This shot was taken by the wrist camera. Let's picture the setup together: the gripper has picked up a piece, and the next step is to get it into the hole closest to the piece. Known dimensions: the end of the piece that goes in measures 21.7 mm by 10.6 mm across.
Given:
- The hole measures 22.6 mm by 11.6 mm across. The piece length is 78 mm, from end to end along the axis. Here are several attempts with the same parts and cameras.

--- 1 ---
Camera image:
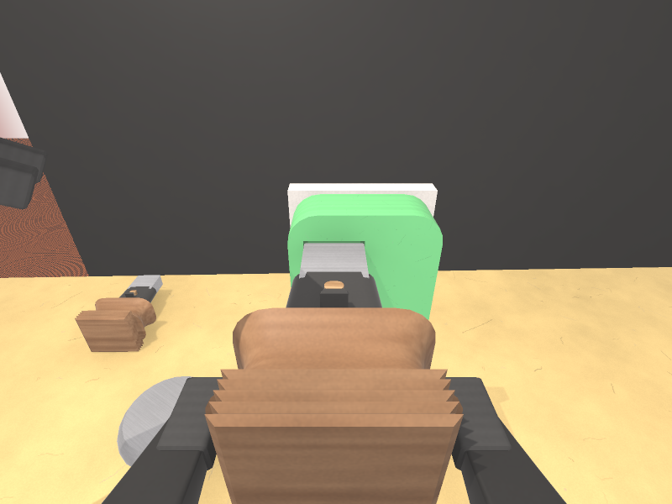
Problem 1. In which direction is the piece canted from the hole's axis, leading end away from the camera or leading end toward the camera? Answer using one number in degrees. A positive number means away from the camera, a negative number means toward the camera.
0

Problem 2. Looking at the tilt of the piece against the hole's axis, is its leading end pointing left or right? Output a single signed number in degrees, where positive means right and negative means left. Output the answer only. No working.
0
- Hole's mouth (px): (334, 254)
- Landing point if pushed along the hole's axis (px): (334, 254)
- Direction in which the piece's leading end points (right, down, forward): [0.00, -0.50, 0.86]

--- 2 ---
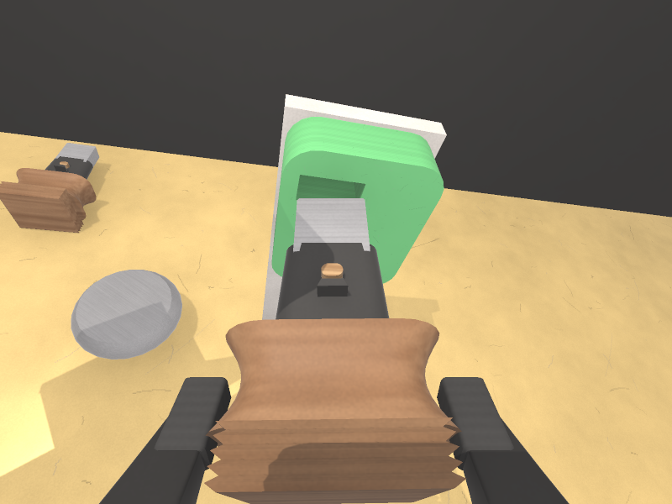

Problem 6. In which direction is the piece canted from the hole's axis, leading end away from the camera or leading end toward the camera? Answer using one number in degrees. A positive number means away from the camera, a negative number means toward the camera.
-1

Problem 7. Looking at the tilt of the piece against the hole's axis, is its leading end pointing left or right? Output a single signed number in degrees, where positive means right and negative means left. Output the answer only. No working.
2
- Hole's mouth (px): (330, 192)
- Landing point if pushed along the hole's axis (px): (330, 193)
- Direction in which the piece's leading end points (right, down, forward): [-0.01, -0.77, 0.64]

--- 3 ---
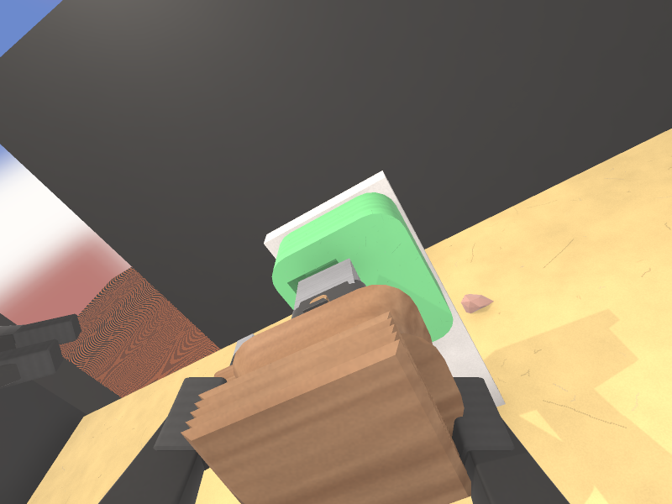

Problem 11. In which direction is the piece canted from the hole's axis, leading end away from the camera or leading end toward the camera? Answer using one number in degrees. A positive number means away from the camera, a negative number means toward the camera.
12

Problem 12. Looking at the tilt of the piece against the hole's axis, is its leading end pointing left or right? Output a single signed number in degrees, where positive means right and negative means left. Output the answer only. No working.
-1
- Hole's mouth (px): (318, 281)
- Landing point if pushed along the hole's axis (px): (329, 275)
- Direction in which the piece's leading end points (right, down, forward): [-0.03, -0.33, 0.94]
